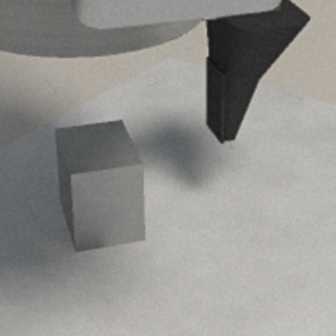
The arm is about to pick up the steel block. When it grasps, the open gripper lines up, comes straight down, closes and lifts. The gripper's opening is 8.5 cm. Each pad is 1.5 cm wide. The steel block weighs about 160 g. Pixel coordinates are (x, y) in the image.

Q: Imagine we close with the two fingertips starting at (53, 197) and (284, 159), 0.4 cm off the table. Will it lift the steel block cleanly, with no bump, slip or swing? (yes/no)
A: no
